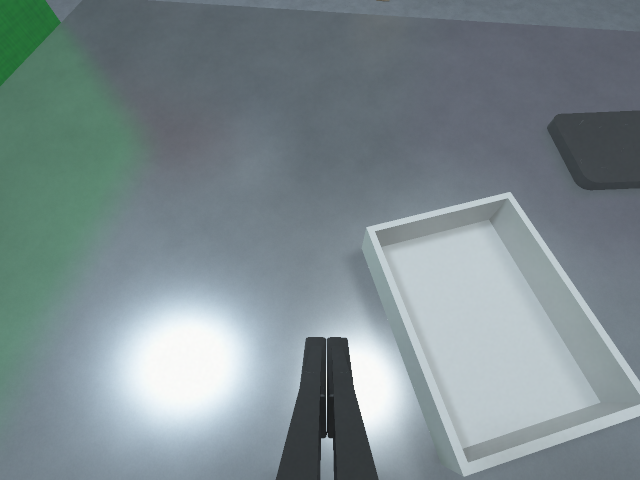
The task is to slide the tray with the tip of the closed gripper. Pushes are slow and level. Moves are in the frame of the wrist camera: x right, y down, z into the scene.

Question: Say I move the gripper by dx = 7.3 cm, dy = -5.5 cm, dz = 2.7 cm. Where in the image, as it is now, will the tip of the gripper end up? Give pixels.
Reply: (442, 249)

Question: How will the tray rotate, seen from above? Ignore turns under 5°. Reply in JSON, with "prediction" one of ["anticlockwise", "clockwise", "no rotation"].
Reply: {"prediction": "clockwise"}
